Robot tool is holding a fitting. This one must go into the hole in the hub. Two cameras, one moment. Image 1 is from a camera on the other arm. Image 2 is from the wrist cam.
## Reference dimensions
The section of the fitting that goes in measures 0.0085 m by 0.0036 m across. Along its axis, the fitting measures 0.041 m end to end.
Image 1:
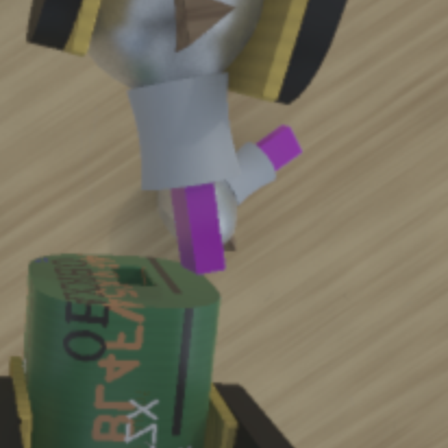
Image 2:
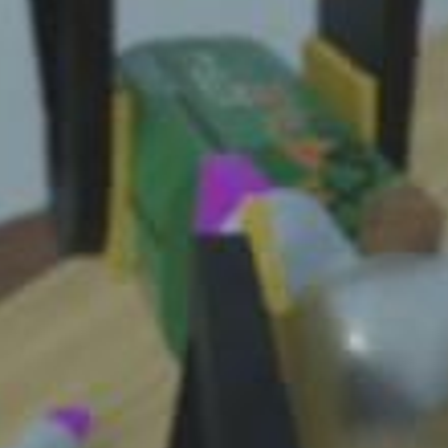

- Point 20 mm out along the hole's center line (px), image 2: (328, 377)

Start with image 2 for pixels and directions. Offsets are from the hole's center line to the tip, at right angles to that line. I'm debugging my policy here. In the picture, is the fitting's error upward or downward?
Upward

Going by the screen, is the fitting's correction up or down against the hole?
The correction is down on the screen.
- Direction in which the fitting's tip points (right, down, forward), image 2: [-0.38, -0.39, 0.84]

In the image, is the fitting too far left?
Yes

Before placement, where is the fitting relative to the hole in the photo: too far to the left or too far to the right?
It's too far to the left.

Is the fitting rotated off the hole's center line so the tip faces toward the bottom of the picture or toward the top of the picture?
Up
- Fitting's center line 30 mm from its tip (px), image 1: (169, 28)
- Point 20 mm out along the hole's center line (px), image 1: (144, 131)
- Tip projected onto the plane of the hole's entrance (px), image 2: (203, 176)

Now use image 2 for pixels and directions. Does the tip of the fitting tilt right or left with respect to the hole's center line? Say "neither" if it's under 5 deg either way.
Left

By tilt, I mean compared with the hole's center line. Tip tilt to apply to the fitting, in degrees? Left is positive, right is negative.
-12°

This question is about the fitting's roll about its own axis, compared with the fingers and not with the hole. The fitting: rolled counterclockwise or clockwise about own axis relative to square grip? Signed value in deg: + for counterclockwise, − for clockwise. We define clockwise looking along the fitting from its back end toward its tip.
-3
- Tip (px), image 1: (202, 268)
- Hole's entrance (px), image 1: (132, 275)
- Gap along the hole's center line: 4.5 mm
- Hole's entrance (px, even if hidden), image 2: (264, 284)
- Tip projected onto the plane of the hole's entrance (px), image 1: (199, 302)
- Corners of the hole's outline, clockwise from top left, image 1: (110, 265), (142, 266), (155, 285), (121, 284)
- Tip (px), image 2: (215, 193)

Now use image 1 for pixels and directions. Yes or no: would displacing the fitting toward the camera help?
No

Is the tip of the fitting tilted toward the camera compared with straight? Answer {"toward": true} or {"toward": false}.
{"toward": true}

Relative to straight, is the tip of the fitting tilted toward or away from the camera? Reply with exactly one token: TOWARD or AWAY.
TOWARD
